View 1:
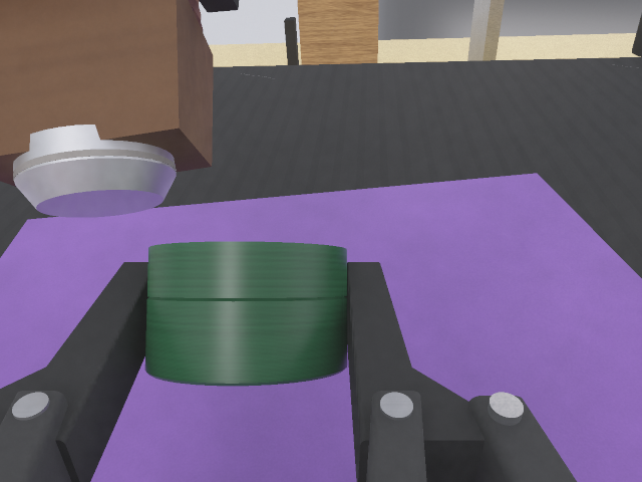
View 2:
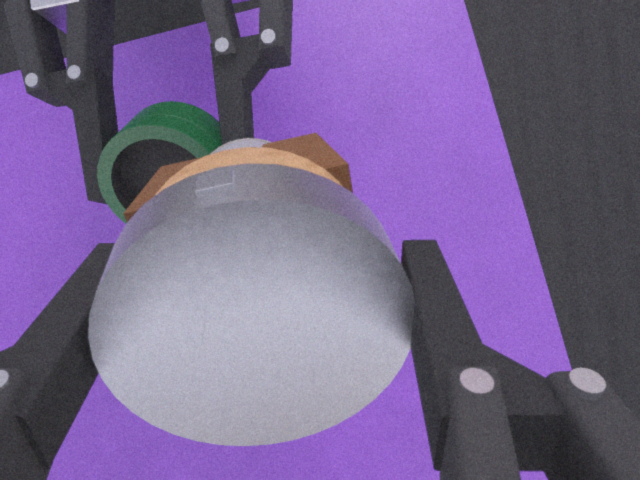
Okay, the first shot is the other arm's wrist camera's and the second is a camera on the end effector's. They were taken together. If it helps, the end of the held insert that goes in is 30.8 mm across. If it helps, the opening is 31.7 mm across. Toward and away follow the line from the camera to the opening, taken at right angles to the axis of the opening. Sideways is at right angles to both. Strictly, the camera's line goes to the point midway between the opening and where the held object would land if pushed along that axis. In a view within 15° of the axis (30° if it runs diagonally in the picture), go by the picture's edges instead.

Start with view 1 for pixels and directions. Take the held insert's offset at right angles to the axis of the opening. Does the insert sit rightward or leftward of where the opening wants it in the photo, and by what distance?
Leftward, 29.8 mm

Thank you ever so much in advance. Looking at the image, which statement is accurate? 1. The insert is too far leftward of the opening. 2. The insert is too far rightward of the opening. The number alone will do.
1

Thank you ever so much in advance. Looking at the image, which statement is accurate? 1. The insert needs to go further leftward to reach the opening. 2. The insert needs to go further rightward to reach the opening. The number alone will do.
2

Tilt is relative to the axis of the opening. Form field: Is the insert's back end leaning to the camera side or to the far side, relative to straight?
The back end leans 4° to the far side.

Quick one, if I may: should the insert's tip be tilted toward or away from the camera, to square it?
Away

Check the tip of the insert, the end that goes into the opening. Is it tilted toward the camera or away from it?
Toward the camera

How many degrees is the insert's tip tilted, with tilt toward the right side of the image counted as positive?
8°

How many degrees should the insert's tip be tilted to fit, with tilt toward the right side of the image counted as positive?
-8°
